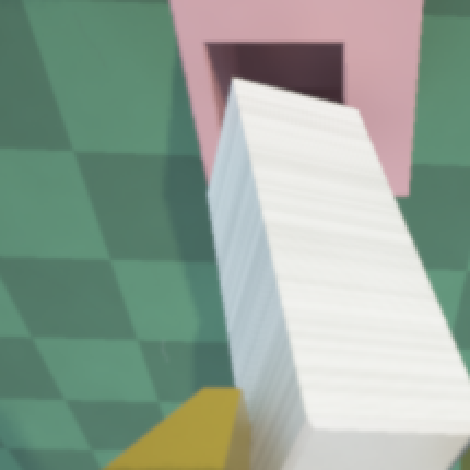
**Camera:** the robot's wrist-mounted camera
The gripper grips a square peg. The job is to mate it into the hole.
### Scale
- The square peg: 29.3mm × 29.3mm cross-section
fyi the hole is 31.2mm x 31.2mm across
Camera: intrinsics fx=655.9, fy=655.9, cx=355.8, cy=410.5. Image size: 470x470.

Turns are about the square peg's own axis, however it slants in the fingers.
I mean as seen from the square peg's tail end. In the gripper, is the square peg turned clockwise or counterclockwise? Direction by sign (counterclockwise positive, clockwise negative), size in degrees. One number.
-21

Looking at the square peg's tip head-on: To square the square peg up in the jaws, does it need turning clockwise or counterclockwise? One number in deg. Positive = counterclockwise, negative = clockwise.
-21
